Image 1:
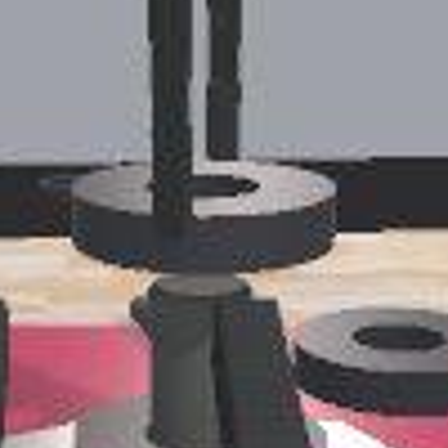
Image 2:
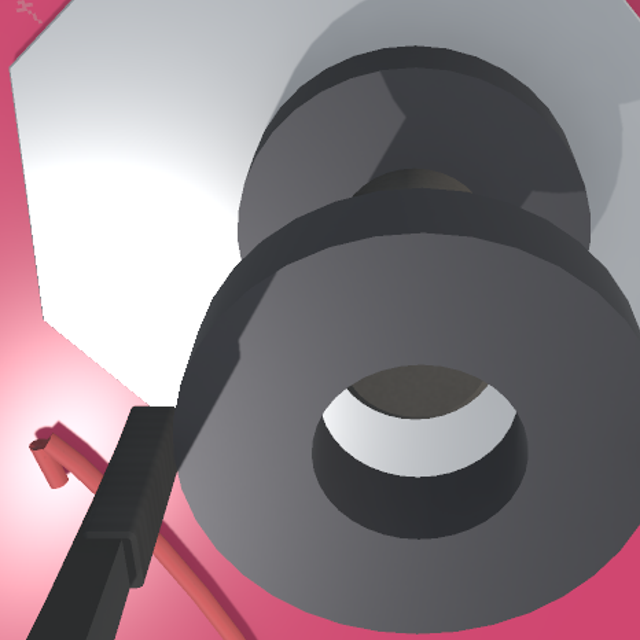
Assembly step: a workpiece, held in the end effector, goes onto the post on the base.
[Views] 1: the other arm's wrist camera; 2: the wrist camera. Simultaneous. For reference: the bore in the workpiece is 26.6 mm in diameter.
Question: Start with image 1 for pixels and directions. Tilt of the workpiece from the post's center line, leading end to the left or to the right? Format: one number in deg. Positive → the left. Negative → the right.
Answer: 0

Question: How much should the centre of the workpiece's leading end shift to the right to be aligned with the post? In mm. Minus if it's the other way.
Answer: 0

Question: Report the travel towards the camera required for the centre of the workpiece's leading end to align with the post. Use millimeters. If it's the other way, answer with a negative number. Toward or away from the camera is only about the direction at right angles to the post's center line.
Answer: 0
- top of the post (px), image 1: [200, 282]
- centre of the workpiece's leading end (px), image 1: [202, 240]
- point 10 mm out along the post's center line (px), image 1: [200, 240]
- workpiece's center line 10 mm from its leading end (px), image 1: [202, 197]
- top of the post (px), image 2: [416, 355]
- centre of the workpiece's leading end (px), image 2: [418, 397]
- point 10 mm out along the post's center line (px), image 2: [416, 395]
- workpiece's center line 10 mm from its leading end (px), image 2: [419, 442]
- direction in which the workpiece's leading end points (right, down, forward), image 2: [0.00, -0.50, 0.87]
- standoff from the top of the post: 10 mm
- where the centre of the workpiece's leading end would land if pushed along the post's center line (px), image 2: [417, 358]
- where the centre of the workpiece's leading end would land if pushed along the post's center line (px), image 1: [202, 282]

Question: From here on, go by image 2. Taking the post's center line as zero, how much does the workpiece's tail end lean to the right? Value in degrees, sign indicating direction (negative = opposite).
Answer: 0
